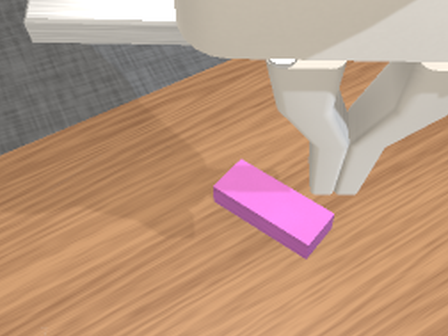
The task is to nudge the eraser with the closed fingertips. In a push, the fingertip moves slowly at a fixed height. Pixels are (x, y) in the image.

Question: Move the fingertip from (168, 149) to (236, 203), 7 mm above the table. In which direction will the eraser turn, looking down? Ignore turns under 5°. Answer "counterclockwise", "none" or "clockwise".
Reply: counterclockwise
